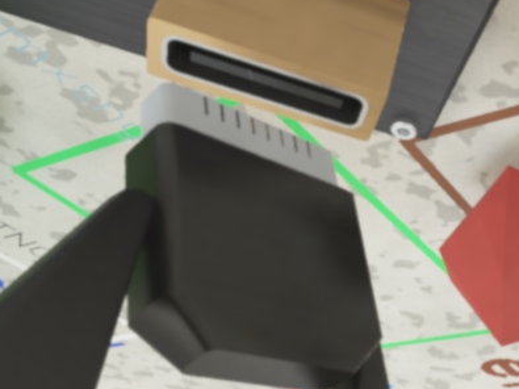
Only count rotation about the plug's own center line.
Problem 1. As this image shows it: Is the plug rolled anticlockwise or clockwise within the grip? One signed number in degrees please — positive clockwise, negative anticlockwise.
-5.3
